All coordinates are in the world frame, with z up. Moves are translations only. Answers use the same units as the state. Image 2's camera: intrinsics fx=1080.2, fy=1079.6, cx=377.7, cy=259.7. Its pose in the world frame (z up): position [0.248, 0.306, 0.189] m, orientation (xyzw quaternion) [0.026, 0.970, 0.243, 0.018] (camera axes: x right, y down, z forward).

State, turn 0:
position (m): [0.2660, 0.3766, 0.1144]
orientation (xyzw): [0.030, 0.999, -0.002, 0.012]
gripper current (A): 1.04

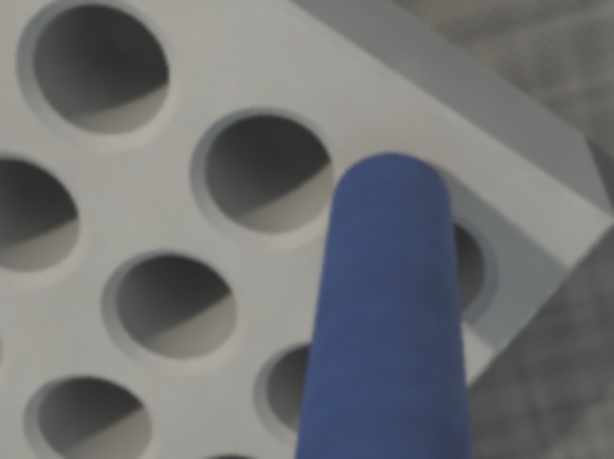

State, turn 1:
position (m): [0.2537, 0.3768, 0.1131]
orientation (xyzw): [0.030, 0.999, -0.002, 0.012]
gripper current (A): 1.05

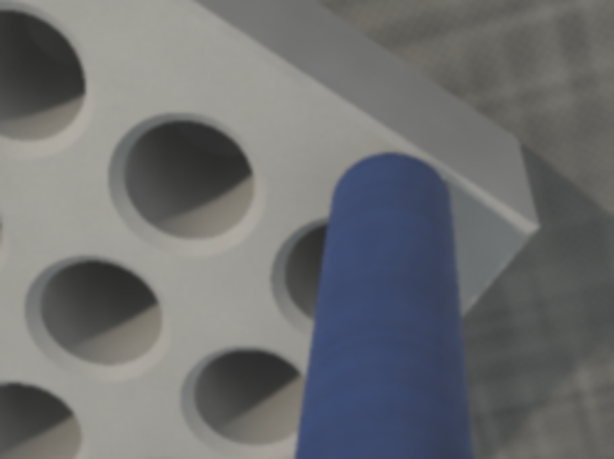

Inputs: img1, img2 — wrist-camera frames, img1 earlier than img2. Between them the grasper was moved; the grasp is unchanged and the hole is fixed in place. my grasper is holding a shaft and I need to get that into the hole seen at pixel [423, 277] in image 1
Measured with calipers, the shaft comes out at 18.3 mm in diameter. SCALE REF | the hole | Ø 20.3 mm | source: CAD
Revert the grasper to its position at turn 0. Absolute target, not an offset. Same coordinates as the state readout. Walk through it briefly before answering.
Now at [0.2537, 0.3768, 0.1131]
Move by [0.0123, -0.0002, 0.0013]
x: 0.2537 + 0.0123 = 0.2660
y: 0.3768 - 0.0002 = 0.3766
z: 0.1131 + 0.0013 = 0.1144
Answer: [0.2660, 0.3766, 0.1144]
